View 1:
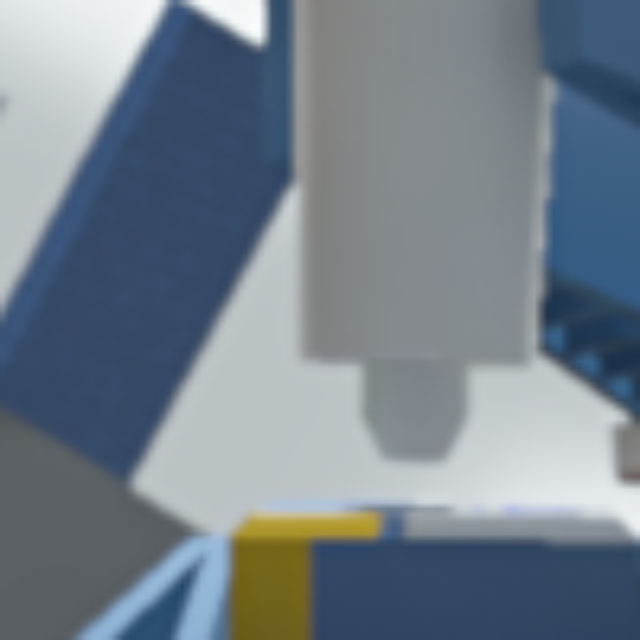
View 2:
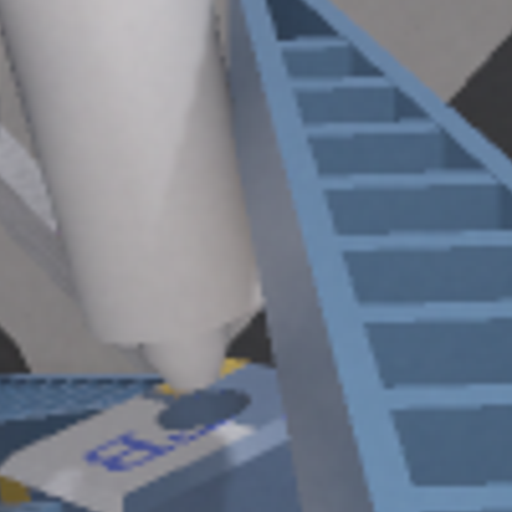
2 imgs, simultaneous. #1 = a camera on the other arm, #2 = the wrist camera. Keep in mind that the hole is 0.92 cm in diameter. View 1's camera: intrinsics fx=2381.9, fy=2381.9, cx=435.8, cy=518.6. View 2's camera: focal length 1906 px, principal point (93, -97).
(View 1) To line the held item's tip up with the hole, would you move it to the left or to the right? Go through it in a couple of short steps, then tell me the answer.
Tip at (413, 462), hole at (401, 508)
Gap along the axis ≈ 3.3 mm
Pushed straight in, it lands at (413, 507)
Its miss has a component of 11.6 px to the right
Scale that way ≈ 13.84 px/mm
Offset = 11.6 / 13.84 = 0.8 mm
Final answer: Left

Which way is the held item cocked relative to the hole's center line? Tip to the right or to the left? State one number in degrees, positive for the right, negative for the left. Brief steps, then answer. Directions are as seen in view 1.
Tip at (413, 462)
30 mm back along its center line: (424, 47)
If it were straight, that would be at (417, 45)
The difference has a component of 7.5 px to the right
At about 13.88 px/mm, that's 7.5 / 13.88 = 0.5 mm
Its tail end leans asin(0.5 / 30) = 1° that way, so its tip points to the left
Final answer: -1
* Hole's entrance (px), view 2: (202, 409)
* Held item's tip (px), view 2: (195, 381)
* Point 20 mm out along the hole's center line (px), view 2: (152, 202)
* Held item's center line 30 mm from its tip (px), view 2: (119, 68)
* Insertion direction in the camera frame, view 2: [0.24, 0.97, 0.07]
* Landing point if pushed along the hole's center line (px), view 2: (203, 415)
